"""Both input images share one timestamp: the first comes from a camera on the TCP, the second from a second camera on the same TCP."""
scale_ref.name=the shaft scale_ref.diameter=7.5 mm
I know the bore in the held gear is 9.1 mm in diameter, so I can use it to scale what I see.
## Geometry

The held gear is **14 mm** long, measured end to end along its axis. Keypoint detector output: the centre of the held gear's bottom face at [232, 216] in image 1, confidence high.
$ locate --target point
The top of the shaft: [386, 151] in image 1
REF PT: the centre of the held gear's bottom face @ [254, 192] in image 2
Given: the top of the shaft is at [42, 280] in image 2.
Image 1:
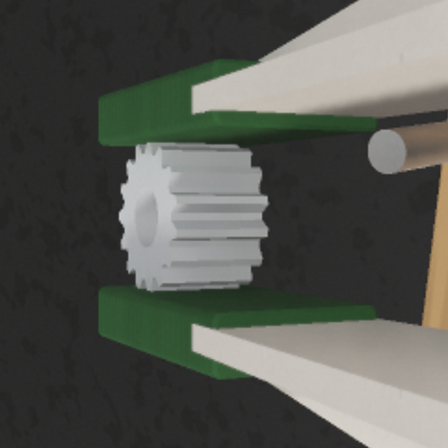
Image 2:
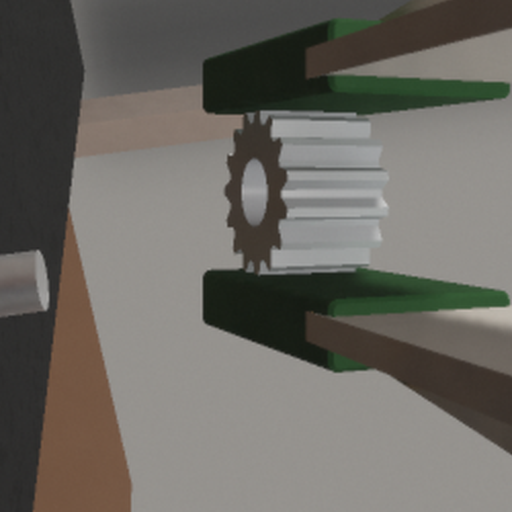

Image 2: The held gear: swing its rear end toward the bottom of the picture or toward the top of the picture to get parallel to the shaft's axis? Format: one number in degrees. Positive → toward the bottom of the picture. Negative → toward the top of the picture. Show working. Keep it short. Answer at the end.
Leading end at [254, 192]
10 mm back along its center line: [321, 192]
If it were straight, that would be at [327, 182]
The difference has a component of 8.0 px toward the bottom of the picture
At about 7.32 px/mm, that's 8.0 / 7.32 = 1.1 mm
Its rear end leans asin(1.1 / 10) = 6° that way, so its leading end points toward the top of the picture
Answer: -6
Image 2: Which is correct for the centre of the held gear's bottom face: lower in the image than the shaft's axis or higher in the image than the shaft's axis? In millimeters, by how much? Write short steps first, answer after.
Leading end at [254, 192], shaft at [42, 280]
Gap along the axis ≈ 27.4 mm
Pushed straight on, it lands at [48, 220]
Its miss has a component of 58.8 px toward the top of the picture
Scale that way ≈ 7.85 px/mm
Offset = 58.8 / 7.85 = 7.5 mm
Answer: 7.5 mm higher
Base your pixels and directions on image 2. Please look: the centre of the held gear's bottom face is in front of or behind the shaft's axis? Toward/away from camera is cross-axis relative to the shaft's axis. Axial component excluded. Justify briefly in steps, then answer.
Image 2: leading end at [254, 192], shaft at [42, 280]
Image 1: leading end at [232, 216], shaft at [386, 151]
Let g be the gap along the axis, d the offset away from image 2's camera, and s the offset downward in image 2
s ≈ -7.5 mm
In image 2 it looks 28.7 mm out along the axis: 0.98 g + 0.18 d + 0.01 s = 28.7
In image 1 it looks 24.5 mm out along the axis: 0.56 g + 0.82 d - 0.12 s = 24.5
Solving: g = 27.5 mm, d = 10.0 mm
Answer: behind
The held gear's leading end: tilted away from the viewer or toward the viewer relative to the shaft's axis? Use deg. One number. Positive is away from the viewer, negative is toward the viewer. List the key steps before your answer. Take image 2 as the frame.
If it were straight, the held gear would be seen about 91° from end-on
It's seen about 112° from end-on
Its rear end leans 112 - 91 = 21° away from the viewer, so its leading end points toward the viewer
Answer: -21
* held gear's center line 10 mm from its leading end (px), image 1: [173, 216]
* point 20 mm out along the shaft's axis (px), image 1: [312, 163]
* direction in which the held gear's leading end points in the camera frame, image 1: [0.91, -0.01, 0.42]
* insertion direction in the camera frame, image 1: [0.70, -0.14, 0.70]
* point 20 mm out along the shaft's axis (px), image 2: [204, 257]
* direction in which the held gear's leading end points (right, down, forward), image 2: [-0.91, 0.01, -0.42]
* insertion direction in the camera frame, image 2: [-0.99, 0.13, -0.08]
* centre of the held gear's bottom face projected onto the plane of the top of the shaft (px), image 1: [338, 194]
